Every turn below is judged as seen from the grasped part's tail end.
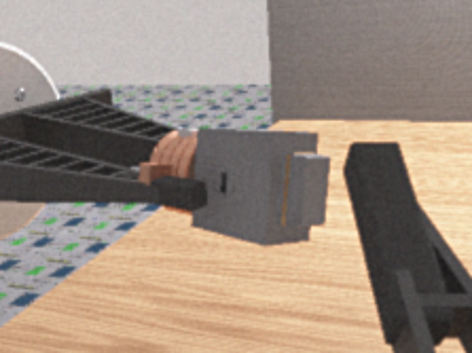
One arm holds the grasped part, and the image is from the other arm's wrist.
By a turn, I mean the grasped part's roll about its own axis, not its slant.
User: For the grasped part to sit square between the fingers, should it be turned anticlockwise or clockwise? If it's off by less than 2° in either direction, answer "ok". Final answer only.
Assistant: clockwise
